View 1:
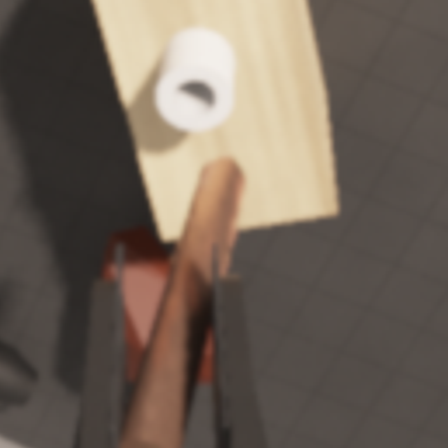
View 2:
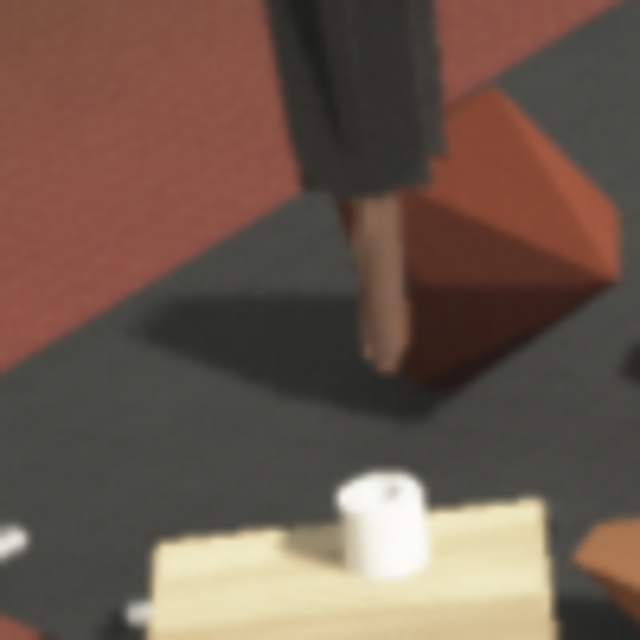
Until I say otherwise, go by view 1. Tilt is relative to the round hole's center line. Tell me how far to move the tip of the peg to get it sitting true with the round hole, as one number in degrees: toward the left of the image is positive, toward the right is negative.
8.6°
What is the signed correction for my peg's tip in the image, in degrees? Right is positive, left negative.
-8.6°
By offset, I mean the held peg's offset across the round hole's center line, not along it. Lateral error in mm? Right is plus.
5 mm
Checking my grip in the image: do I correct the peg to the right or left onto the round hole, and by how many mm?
Left, 5 mm
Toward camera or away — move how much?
5 mm away from the camera.
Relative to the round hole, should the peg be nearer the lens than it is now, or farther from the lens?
Farther
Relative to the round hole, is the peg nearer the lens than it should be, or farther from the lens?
Nearer
